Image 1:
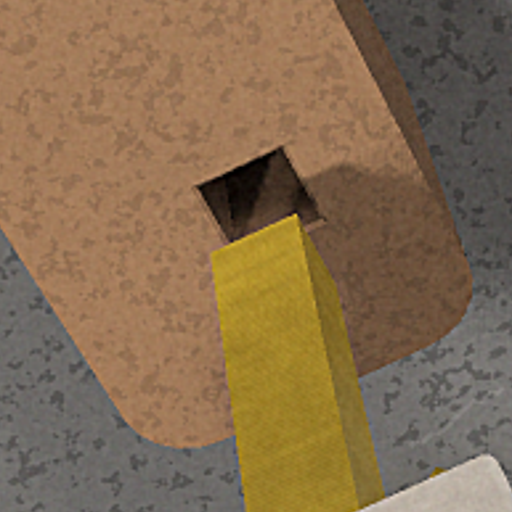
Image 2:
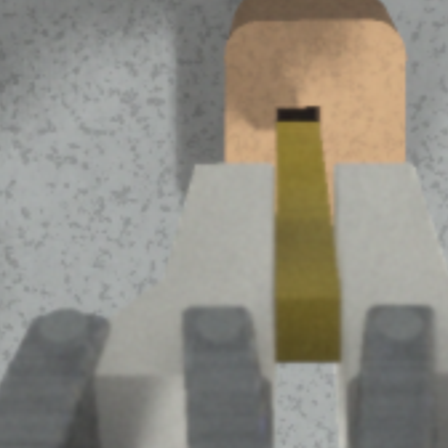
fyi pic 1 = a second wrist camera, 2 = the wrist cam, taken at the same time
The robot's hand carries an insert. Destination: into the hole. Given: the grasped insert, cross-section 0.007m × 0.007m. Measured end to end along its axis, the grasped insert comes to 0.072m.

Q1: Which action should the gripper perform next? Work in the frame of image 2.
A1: It's lined up and straight, so push it straight in.
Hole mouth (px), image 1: [260, 205]
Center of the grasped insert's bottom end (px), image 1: [273, 268]
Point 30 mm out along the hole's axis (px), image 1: [303, 432]
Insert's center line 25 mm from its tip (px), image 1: [311, 474]
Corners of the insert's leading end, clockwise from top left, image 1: [210, 253], [296, 213], [335, 284], [251, 322]
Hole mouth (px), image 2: [298, 128]
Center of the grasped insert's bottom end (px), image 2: [298, 142]
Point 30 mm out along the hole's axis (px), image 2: [300, 181]
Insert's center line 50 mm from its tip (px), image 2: [304, 254]
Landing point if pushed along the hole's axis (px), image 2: [297, 127]
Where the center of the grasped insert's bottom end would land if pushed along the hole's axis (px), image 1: [261, 205]

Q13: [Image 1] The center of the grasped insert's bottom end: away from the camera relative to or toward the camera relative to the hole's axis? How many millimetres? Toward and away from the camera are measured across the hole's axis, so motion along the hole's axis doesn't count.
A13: 0.0 mm

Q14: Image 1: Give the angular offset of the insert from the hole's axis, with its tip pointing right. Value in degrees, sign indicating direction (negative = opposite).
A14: 0

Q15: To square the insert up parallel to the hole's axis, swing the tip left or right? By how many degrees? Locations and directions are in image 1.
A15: 0°
